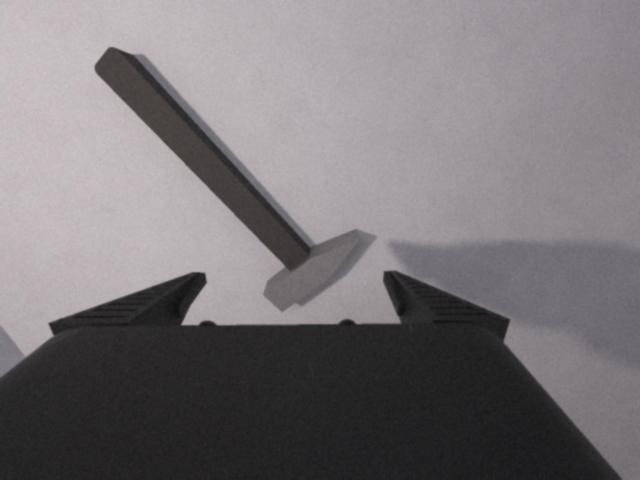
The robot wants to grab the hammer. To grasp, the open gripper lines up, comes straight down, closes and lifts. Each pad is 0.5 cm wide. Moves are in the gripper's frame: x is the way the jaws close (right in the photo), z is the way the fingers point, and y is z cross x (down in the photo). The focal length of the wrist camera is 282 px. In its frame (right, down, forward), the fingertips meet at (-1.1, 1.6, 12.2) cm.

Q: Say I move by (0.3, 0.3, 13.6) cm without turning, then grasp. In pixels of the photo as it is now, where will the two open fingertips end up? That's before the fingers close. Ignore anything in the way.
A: (266, 204) and (353, 203)

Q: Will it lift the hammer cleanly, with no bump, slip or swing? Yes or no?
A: No
